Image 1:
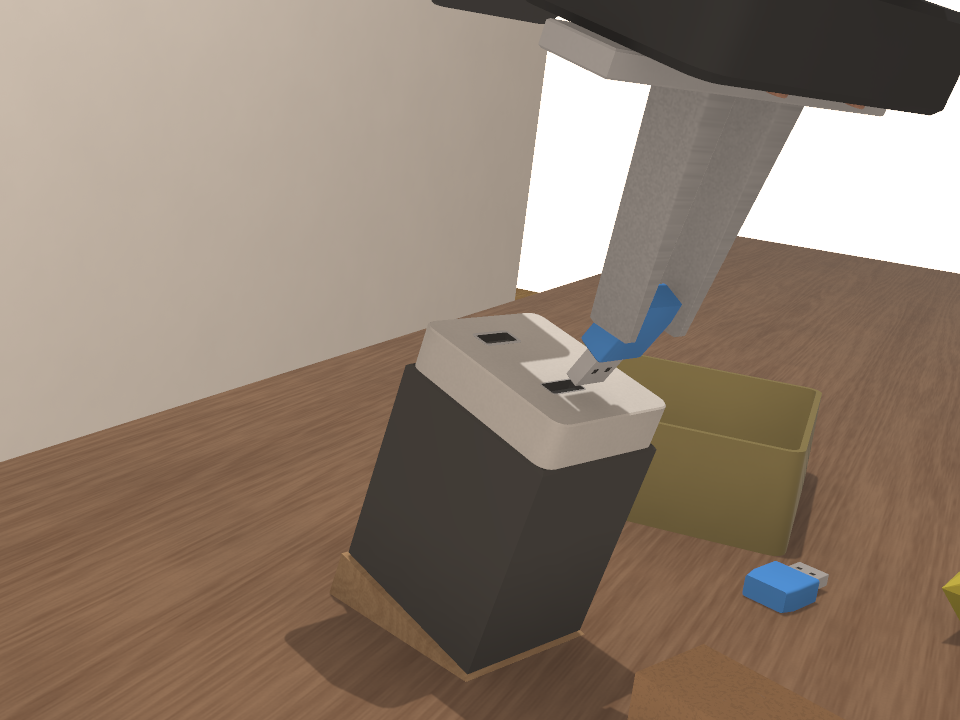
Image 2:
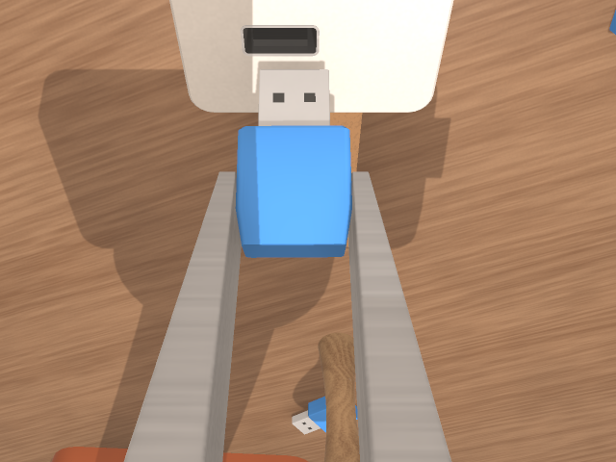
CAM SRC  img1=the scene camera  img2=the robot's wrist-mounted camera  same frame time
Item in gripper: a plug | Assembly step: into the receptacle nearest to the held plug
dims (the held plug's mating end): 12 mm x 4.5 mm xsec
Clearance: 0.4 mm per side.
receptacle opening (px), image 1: [563, 386]
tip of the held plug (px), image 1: [584, 377]
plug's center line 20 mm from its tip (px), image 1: [628, 327]
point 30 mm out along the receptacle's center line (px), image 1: [600, 286]
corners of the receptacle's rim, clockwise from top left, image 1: [540, 384], [571, 379], [585, 388], [553, 394]
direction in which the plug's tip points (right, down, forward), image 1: [-0.50, 0.65, 0.57]
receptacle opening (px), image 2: [280, 40]
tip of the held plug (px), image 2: [294, 75]
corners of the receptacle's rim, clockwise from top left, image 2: [242, 27], [316, 27], [316, 53], [245, 53]
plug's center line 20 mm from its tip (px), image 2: [294, 180]
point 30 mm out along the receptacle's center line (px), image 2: [274, 163]
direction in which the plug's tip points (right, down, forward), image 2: [-0.01, -0.95, 0.31]
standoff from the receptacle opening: 4.7 mm
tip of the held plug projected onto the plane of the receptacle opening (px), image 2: [294, 59]
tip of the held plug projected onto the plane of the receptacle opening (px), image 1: [579, 392]
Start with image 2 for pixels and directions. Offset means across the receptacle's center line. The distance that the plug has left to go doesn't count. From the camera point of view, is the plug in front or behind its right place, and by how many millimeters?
Behind, 3.7 mm
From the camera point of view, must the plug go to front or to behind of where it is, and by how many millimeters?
To front, 3.7 mm
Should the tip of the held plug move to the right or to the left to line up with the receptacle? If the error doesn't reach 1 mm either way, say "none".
left
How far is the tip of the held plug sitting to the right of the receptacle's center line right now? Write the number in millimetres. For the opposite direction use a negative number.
2.7
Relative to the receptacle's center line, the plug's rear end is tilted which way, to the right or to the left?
right
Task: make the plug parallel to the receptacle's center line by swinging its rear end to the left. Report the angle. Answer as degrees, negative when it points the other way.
2
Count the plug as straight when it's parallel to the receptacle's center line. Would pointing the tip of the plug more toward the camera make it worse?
Yes
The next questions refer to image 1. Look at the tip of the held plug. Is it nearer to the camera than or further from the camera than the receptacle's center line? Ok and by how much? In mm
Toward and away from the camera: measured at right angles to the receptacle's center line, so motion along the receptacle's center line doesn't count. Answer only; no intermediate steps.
0.2 mm nearer
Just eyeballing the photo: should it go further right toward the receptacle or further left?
It should go further left.
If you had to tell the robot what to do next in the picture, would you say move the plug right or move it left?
I'd say move it left.
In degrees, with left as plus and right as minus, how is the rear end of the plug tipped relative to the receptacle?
-16°
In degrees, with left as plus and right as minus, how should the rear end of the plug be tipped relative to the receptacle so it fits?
+16°
